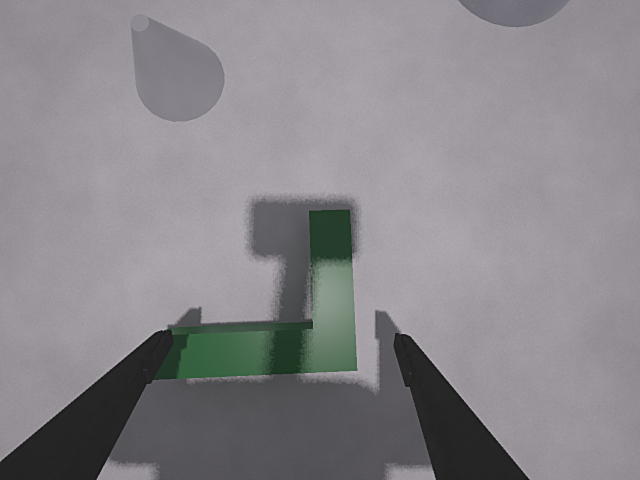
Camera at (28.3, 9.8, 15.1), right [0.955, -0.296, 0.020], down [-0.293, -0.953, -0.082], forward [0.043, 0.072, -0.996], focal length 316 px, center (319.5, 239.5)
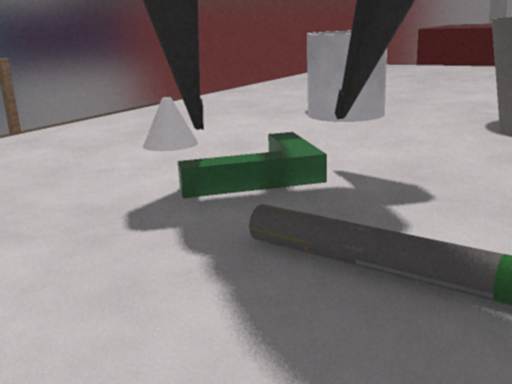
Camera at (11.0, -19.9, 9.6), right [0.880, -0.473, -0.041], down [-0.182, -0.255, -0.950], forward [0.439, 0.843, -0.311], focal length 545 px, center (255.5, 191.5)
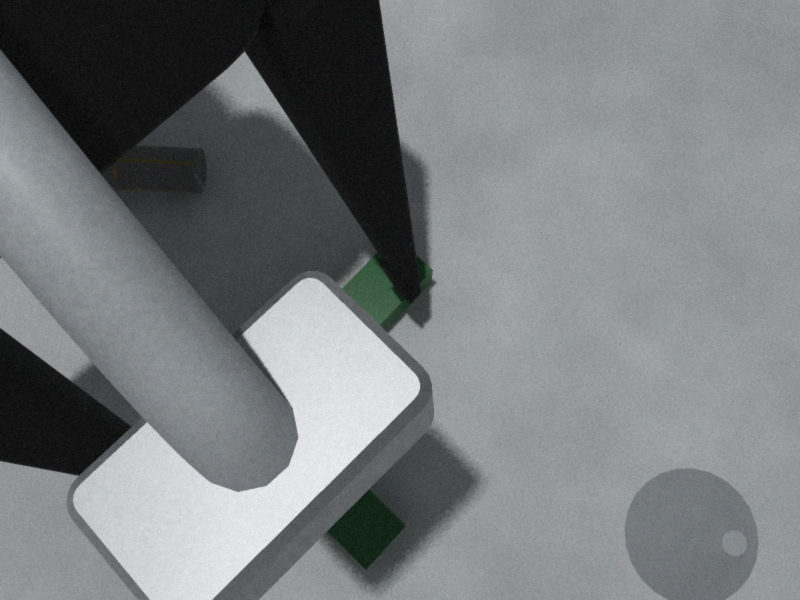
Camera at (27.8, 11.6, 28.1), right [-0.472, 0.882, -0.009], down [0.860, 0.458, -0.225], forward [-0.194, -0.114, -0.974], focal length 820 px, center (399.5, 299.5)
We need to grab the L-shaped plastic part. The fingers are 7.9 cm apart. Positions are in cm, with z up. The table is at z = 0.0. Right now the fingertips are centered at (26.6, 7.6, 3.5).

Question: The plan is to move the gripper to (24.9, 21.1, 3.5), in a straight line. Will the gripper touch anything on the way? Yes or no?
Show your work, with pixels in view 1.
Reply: Path of the gripper's tip: (284, 337) to (142, 10)
Height above the table: 3.5 cm to 3.5 cm
Nothing is in the way.
Answer: No
